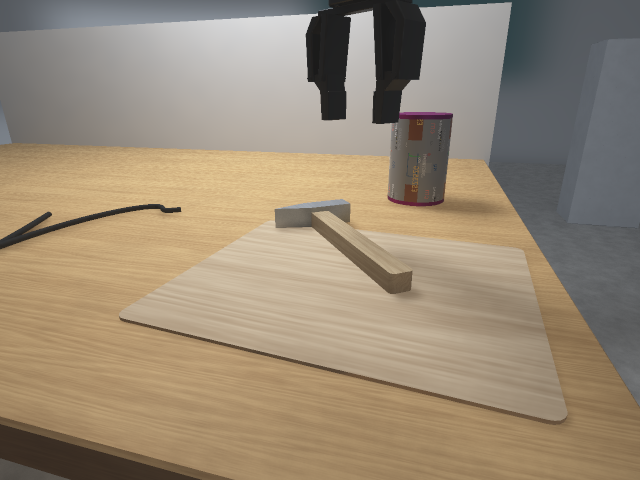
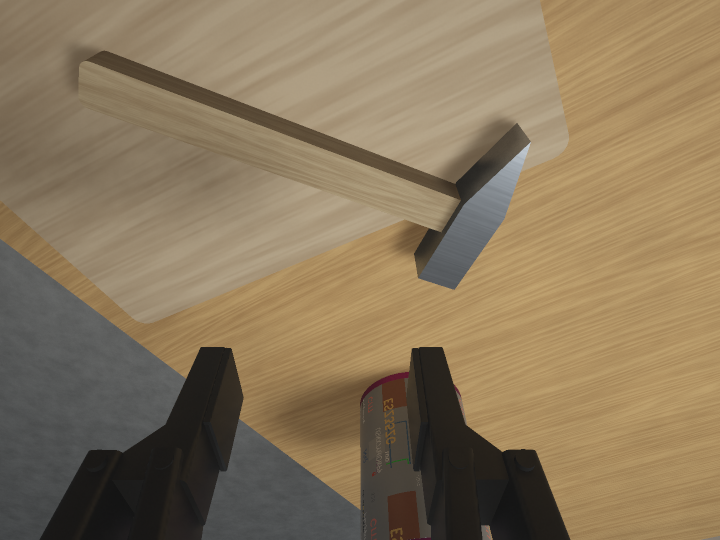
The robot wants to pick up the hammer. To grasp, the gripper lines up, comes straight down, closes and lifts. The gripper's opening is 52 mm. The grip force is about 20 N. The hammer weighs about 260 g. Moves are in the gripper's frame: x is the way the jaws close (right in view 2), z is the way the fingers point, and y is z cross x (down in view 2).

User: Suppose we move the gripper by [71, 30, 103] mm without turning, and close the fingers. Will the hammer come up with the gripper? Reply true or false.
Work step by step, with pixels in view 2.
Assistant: Open fingertips: [424, 253] and [523, 253]
Their height above the table: 9 mm
Way in: a finger hits the hammer at [423, 268].
Answer: false
